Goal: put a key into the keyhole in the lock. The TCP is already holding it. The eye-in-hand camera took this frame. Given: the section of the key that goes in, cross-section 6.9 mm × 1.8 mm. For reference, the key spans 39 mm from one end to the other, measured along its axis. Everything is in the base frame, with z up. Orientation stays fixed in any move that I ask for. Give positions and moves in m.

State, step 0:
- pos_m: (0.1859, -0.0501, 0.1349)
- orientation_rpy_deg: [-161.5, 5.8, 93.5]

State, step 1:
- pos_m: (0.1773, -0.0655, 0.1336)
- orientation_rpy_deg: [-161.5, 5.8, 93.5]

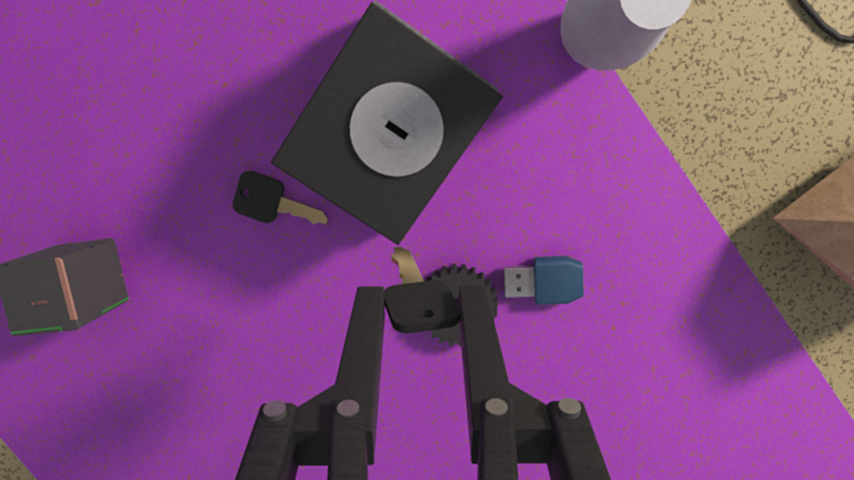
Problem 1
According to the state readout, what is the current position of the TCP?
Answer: (0.1773, -0.0655, 0.1336)
